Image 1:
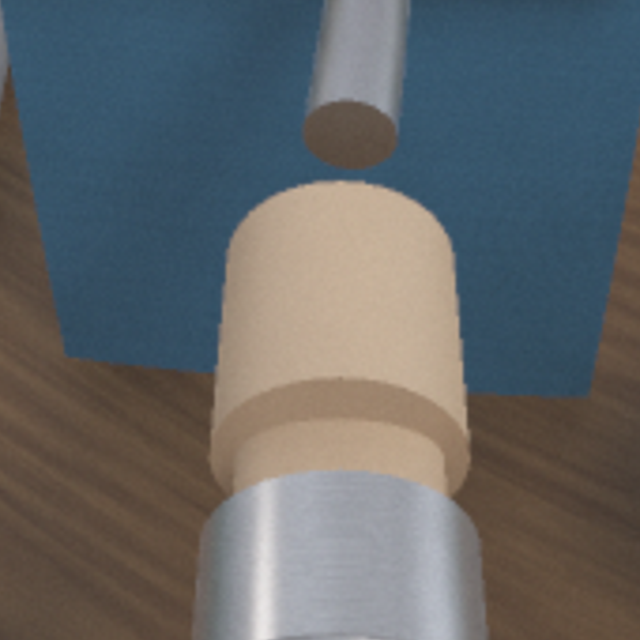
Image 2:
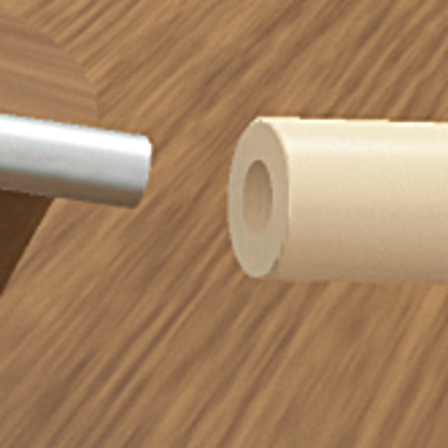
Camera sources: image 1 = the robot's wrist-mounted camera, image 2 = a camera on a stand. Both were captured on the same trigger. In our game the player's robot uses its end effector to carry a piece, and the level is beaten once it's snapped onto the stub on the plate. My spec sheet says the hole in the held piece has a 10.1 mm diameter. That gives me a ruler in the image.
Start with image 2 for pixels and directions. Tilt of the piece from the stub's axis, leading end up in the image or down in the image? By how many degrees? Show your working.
Leading end at [257, 198]
20 mm back along its center line: [408, 203]
If it were straight, that would be at [408, 222]
The difference has a component of 18.7 px up in the image
At about 7.68 px/mm, that's 18.7 / 7.68 = 2.4 mm
Its rear end leans asin(2.4 / 20) = 7° that way, so its leading end points down in the image
So: Down, 7 deg
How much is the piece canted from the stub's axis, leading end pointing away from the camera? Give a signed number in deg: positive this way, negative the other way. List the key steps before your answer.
Leading end at [257, 198]
20 mm back along its center line: [408, 203]
If it were straight, that would be at [408, 222]
The difference has a component of 2.3 px away from the camera
At about 3.33 px/mm, that's 2.3 / 3.33 = 0.7 mm
Its rear end leans asin(0.7 / 20) = 2° that way, so its leading end points towards the camera
So: -2
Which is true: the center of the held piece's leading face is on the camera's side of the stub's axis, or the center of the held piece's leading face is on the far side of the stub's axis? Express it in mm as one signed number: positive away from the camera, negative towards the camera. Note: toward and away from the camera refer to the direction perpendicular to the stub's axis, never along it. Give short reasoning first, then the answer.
Image 2: leading end at [257, 198], stub at [137, 172]
Image 1: leading end at [340, 264], stub at [349, 135]
Let g be the gap along the axis, d the offset away from image 2's camera, and s the offset downward in image 2
s ≈ 1.0 mm
In image 2 it looks 15.3 mm out along the axis: 0.96 g - 0.28 d = 15.3
In image 1 it looks 0.7 mm across the axis (right is positive): 0.91 d - 0.41 s = 0.7
Solving: g = 16.3 mm, d = 1.2 mm
So: 1.2
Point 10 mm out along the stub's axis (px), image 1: [340, 206]
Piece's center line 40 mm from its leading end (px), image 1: [339, 621]
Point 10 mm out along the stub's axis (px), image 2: [213, 184]
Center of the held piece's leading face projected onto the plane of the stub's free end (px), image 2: [133, 179]
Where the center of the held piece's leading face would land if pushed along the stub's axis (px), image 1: [355, 145]
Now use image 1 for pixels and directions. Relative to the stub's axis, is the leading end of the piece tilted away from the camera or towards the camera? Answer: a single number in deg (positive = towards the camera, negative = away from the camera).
-6
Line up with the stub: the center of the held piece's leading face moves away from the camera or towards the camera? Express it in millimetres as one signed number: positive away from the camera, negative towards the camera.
-1.4
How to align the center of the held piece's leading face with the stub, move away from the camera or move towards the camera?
Towards
